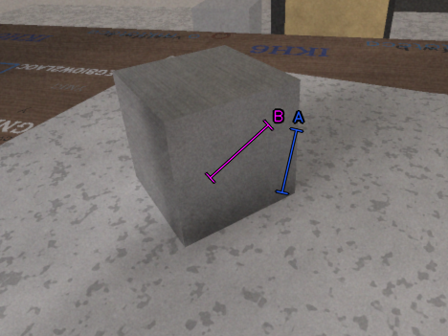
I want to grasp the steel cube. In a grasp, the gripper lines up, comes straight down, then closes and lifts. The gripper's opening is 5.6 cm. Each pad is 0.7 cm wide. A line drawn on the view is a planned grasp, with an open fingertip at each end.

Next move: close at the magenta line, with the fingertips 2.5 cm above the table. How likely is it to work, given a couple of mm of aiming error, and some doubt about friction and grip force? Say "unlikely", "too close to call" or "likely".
unlikely
